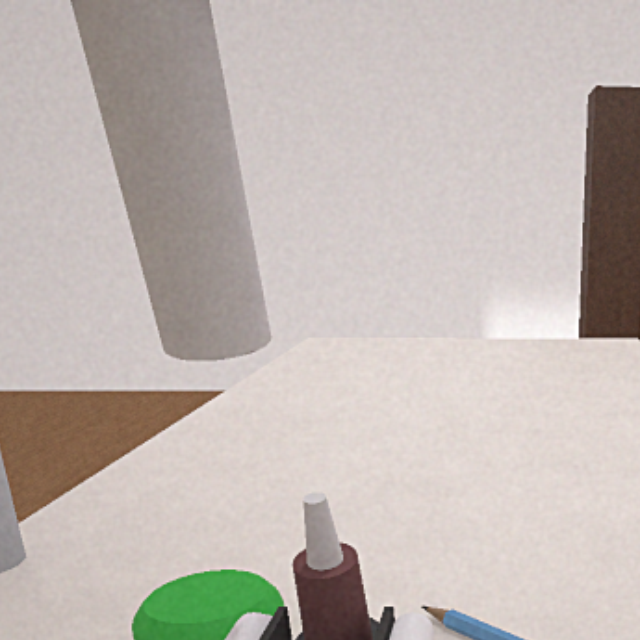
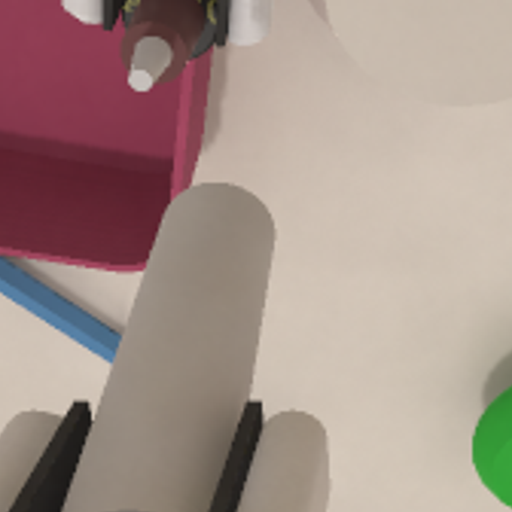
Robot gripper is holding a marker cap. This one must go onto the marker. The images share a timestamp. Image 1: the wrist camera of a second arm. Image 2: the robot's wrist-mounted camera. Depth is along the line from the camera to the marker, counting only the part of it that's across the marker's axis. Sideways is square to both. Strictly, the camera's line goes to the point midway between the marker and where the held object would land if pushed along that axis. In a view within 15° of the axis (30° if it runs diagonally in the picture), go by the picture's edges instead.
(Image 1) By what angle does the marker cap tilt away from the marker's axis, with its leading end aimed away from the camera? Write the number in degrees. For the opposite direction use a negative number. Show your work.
If it were straight, the marker cap would be seen about 73° from end-on
It's seen about 73° from end-on
Its rear end leans 73 - 73 = 0°
=> 0
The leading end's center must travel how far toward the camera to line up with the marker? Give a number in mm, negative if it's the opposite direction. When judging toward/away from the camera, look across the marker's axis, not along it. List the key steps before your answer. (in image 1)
Image 1: leading end at x=219, y=344, marker at x=314, y=497
Image 2: leading end at x=219, y=231, marker at x=140, y=80
Let g be the gap along the axis, d the offset away from image 1's camera, and s the offset to the right in image 1
s ≈ -8.2 mm
In image 1 it looks 22.6 mm out along the axis: 0.87 g + 0.49 d + 0.02 s = 22.6
In image 2 it looks 16.1 mm across the axis (right is positive): 0.66 d - 0.75 s = 16.1
Solving: g = 17.7 mm, d = 15.1 mm
=> 15.1
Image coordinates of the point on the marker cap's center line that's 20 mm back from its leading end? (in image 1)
x=183, y=184
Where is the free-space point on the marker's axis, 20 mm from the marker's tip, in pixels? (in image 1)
x=290, y=355
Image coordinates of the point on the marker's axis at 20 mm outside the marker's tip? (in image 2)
x=109, y=144
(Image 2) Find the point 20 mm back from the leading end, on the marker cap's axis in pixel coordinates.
x=197, y=319
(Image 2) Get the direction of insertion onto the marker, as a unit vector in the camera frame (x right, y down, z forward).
[-0.08, -0.47, 0.88]
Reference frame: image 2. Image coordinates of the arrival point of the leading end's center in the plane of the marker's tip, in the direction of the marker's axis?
x=234, y=168
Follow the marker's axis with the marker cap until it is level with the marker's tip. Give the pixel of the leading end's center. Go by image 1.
x=244, y=460
